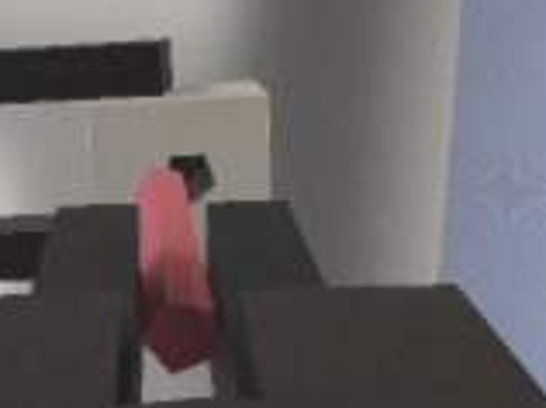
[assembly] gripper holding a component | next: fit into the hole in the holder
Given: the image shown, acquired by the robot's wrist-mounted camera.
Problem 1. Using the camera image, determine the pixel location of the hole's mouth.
x=189, y=178
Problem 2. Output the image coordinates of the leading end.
x=160, y=189
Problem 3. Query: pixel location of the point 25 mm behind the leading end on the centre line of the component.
x=165, y=220
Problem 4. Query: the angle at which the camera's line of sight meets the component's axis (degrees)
13°
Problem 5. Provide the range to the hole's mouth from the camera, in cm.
24.3 cm
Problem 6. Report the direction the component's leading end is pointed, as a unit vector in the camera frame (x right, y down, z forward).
[-0.01, -0.26, 0.97]
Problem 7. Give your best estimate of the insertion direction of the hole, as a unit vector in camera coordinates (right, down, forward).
[0.01, -0.20, 0.98]
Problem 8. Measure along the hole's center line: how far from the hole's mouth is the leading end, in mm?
Hard to tell from nearly end-on: roughly 11 to 36 mm. A side view would settle it.
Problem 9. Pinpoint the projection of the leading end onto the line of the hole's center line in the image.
x=191, y=191
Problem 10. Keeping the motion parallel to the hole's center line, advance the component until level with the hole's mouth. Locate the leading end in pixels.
x=160, y=176
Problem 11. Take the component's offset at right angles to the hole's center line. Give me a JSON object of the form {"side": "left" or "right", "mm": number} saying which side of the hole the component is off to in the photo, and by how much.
{"side": "left", "mm": 6.0}
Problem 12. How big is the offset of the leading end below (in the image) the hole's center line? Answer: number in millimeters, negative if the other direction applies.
-0.4
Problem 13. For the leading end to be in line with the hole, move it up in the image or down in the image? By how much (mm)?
Down, 0.4 mm
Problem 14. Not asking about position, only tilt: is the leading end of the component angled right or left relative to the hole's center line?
Left
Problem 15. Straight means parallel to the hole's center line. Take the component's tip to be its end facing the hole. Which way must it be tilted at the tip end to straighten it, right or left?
right
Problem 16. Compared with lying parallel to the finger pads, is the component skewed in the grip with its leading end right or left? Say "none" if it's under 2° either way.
none
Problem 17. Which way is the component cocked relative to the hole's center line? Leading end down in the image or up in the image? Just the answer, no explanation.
Up
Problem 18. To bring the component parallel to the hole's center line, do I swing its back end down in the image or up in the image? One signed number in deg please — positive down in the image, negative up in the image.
-3
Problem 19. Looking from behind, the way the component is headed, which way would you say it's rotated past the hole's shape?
Clockwise.
